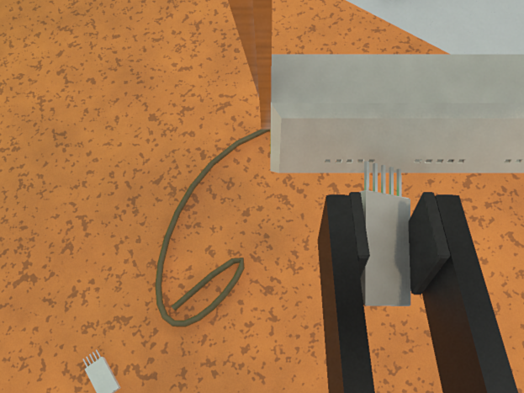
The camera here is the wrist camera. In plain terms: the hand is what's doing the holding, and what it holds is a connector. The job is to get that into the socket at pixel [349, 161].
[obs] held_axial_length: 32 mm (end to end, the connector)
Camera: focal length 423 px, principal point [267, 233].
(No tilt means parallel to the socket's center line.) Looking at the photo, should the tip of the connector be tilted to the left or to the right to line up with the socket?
To the left.
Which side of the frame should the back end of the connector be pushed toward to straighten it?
Right
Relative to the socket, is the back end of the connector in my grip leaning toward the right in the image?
No
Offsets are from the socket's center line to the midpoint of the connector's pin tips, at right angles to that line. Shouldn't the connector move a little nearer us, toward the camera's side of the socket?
Yes
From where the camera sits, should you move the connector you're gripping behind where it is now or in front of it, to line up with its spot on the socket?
In front
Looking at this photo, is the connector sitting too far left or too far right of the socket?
It's sitting too far right.
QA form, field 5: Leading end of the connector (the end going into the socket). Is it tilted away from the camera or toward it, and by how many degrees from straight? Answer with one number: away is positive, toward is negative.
-18°
